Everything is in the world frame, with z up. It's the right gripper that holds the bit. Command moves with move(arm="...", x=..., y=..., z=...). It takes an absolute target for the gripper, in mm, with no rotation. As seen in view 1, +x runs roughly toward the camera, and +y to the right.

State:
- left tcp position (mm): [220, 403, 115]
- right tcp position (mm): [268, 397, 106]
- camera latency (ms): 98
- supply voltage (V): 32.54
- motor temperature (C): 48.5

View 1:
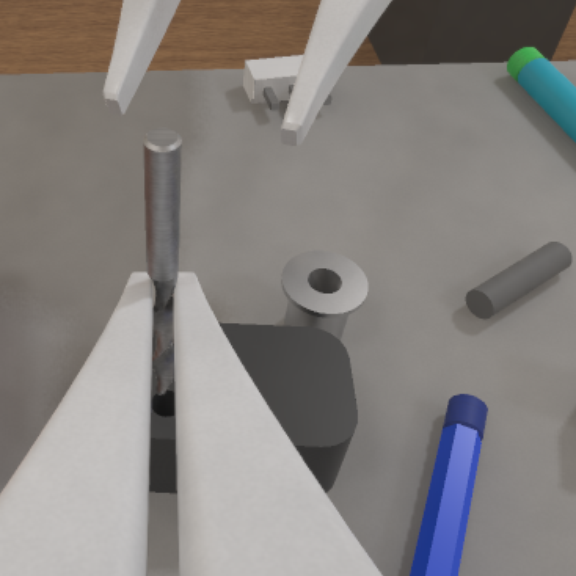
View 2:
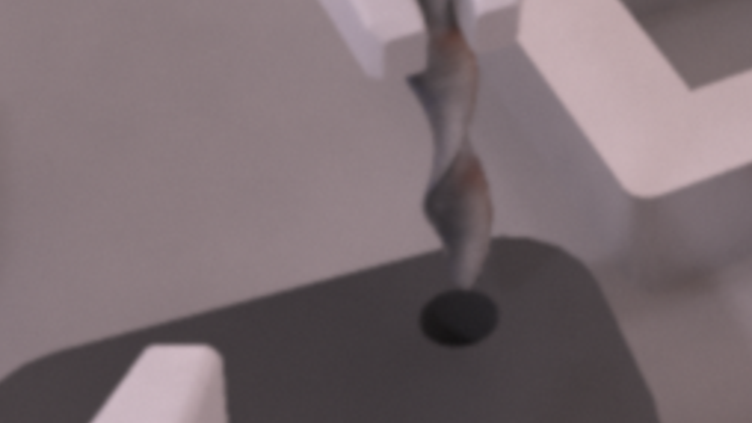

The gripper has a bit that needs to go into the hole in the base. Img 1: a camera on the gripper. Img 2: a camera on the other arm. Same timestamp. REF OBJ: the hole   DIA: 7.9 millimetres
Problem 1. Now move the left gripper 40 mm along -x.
move(arm="left", x=180, y=403, z=115)
